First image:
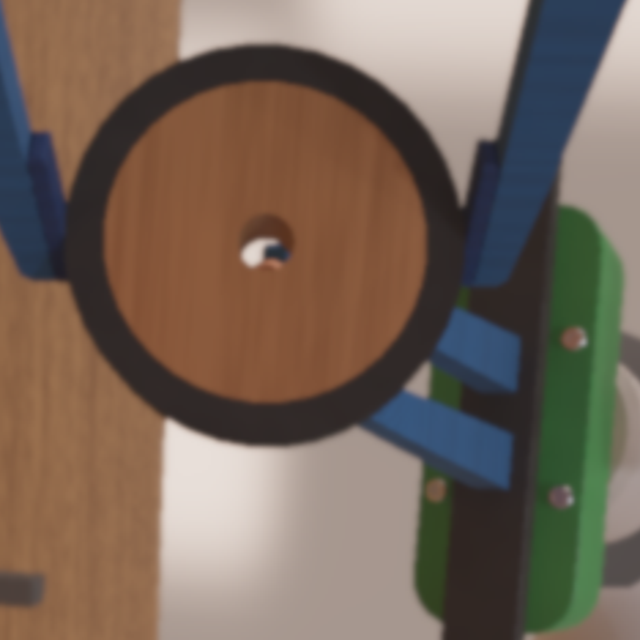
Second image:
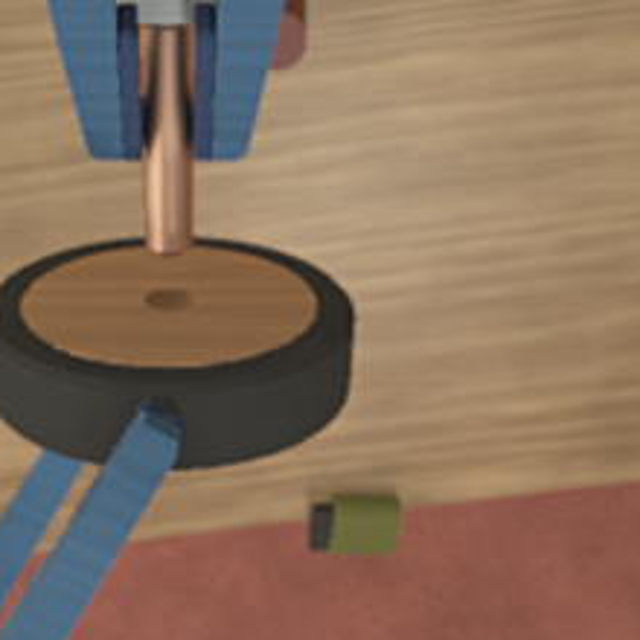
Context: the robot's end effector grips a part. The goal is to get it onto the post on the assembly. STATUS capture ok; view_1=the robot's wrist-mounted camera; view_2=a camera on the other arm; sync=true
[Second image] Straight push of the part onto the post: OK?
Yes. It's lined up and straight, so guide it straight on.
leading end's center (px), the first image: (266, 265)
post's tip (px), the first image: (268, 279)
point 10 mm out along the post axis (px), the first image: (268, 256)
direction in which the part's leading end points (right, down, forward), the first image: [-0.05, 0.02, 1.00]
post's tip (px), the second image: (169, 251)
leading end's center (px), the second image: (169, 299)
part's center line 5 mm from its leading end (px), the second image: (170, 338)
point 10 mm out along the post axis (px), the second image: (170, 333)
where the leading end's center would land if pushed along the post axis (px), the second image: (169, 250)
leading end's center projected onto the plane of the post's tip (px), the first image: (266, 278)
